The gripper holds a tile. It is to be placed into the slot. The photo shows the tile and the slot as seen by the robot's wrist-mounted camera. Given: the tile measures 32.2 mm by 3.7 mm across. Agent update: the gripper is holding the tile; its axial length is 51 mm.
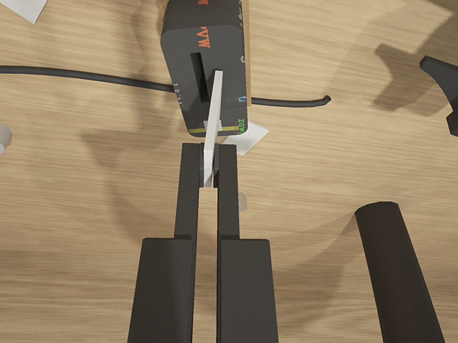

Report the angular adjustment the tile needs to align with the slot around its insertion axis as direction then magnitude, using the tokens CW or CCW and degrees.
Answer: CCW 9
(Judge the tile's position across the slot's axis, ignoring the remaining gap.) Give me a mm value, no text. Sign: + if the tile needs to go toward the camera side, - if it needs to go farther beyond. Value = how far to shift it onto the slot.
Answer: 5.8
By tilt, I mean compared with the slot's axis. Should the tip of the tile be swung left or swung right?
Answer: It should be swung left.
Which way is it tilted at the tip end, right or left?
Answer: right
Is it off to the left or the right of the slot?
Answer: right
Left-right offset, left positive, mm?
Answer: -9.6 mm
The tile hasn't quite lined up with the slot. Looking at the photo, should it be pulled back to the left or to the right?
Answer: It should be pulled back to the left.
